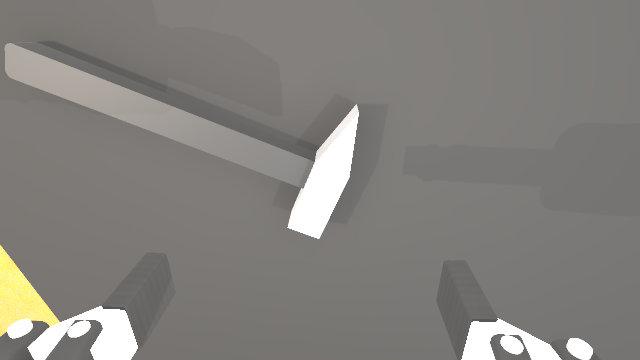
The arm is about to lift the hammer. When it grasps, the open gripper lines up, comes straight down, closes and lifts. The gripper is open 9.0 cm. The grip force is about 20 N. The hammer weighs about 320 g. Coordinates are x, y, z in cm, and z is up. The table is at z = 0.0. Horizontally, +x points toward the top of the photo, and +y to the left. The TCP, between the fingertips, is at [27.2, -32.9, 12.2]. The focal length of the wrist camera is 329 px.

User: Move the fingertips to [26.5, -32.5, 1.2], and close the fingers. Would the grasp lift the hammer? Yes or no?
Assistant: No

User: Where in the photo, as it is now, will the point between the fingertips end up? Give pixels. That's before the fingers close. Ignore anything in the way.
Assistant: [313, 168]

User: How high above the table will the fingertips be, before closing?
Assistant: 1.2 cm

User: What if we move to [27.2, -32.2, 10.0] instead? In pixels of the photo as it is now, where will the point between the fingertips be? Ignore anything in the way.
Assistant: [290, 238]

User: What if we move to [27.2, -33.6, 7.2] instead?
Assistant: [328, 204]
